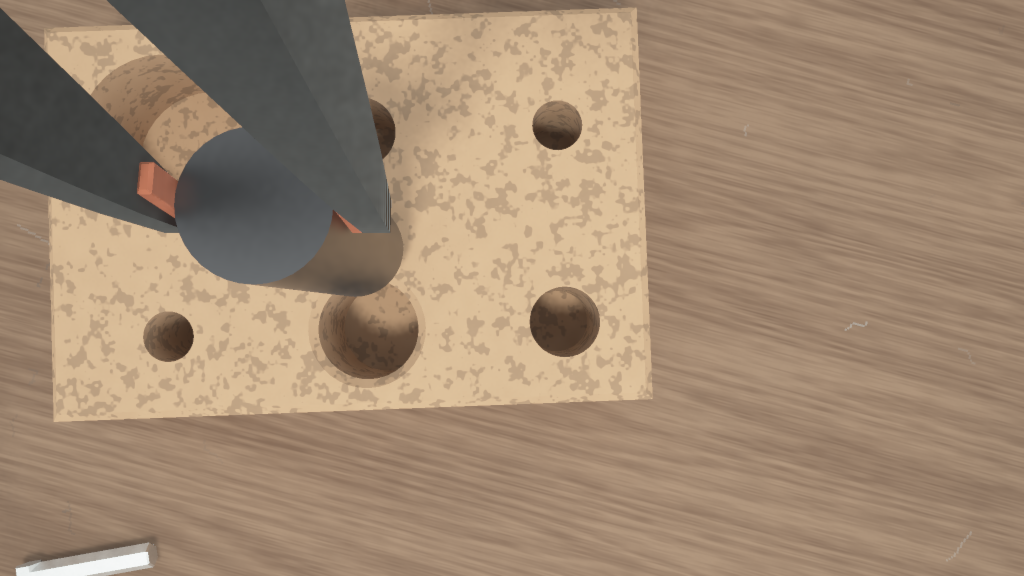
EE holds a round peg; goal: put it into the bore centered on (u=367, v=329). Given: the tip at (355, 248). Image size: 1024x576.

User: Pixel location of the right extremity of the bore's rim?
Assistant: (417, 329)

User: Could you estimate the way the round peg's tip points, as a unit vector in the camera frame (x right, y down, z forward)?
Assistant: [-0.01, 0.02, 1.00]

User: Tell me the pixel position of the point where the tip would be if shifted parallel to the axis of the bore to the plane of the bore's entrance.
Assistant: (363, 252)

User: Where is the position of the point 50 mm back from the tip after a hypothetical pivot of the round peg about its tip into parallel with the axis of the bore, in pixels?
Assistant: (297, 223)

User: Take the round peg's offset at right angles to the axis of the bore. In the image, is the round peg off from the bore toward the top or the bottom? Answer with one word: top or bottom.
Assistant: top

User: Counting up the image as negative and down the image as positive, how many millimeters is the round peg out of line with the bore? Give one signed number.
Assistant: -19 mm
